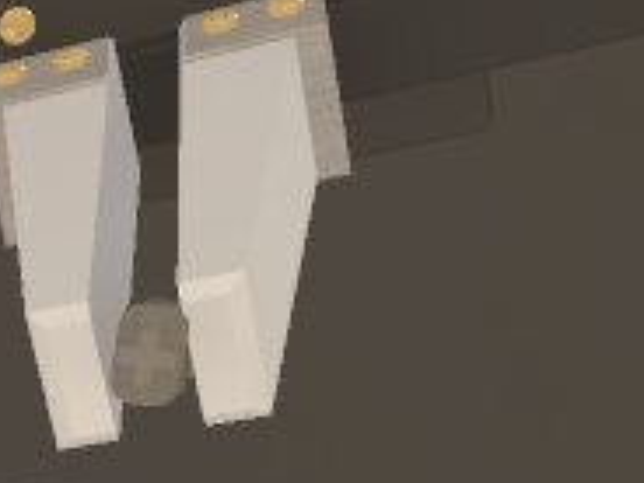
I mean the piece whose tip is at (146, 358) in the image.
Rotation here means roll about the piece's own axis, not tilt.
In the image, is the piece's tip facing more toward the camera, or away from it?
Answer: toward
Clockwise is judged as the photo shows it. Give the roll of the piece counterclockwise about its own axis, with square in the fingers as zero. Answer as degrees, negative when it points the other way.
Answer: -18
